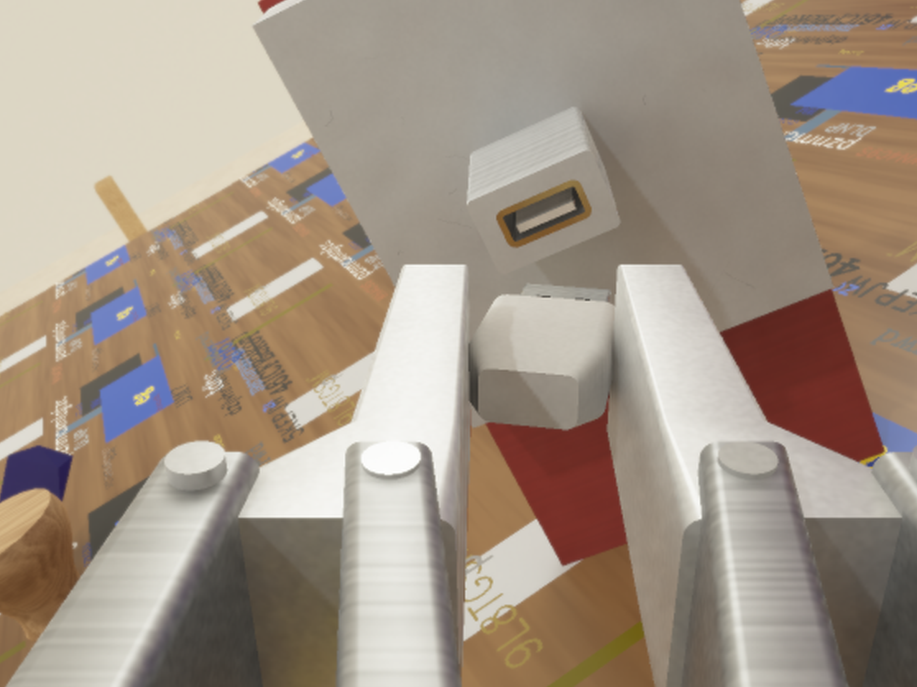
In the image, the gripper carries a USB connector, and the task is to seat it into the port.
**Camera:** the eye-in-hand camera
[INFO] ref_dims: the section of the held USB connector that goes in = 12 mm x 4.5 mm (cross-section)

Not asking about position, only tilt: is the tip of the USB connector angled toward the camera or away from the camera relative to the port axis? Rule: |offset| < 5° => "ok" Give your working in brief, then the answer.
Tip at [567, 301]
30 mm back along its center line: [532, 388]
If it were straight, that would be at [583, 412]
The difference has a component of 27.4 px toward the camera
At about 7.55 px/mm, that's 27.4 / 7.55 = 3.6 mm
Its tail end leans asin(3.6 / 30) = 7° that way, so its tip points away from the camera
So: Away
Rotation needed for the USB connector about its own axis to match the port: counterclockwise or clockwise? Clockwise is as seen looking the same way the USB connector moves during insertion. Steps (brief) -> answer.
Across its tip, its midline runs from [525, 298] to [610, 304]
Matched to the port, that would run from [528, 315] to [607, 287]
So it's rolled about 25° clockwise
So: Counterclockwise
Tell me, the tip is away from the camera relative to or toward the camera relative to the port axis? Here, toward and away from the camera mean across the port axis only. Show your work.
Tip at [567, 301], port at [543, 214]
Gap along the axis ≈ 22.5 mm
Pushed straight in, it lands at [558, 241]
Its miss has a component of 28.9 px away from the camera
Scale that way ≈ 5.97 px/mm
Offset = 28.9 / 5.97 = 4.8 mm
So: Away
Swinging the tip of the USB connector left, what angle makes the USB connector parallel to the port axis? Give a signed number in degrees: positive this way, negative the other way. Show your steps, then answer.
Tip at [567, 301]
30 mm back along its center line: [532, 388]
If it were straight, that would be at [583, 412]
The difference has a component of 47.5 px left
At about 8.77 px/mm, that's 47.5 / 8.77 = 5.4 mm
Its tail end leans asin(5.4 / 30) = 10° that way, so its tip points right
So: 10
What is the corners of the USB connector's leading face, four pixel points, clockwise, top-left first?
[525, 282], [611, 289], [609, 319], [524, 313]
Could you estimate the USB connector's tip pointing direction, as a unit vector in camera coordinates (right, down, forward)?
[0.20, -0.39, 0.90]
